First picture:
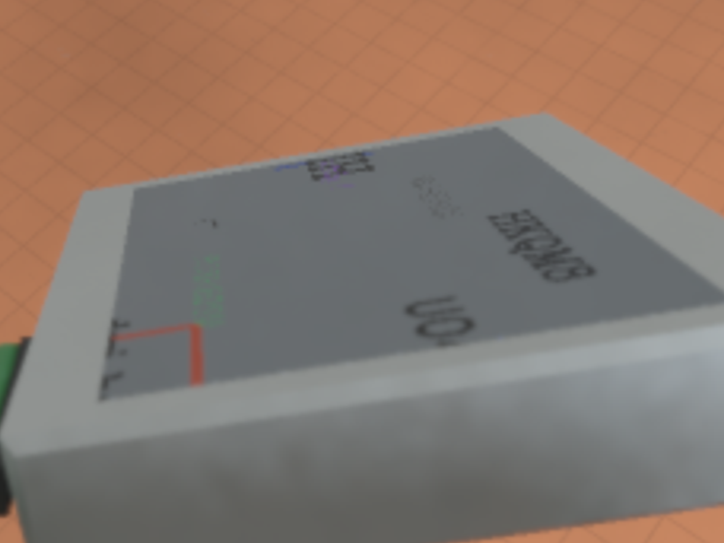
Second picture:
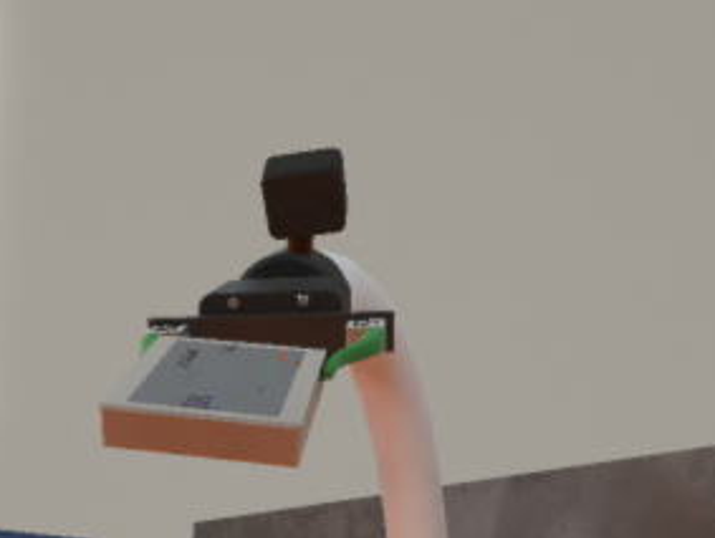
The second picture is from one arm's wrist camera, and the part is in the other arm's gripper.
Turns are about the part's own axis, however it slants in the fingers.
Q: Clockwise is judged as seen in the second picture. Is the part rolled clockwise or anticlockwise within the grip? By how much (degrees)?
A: clockwise, 7°
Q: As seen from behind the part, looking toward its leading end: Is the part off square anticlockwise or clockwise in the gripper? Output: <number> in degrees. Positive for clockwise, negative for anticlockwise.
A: -7
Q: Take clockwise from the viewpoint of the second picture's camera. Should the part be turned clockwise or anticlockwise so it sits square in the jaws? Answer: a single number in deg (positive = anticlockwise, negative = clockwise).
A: 7
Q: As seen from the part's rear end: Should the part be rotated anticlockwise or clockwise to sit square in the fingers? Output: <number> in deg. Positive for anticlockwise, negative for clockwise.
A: -7
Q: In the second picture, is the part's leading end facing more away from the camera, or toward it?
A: toward
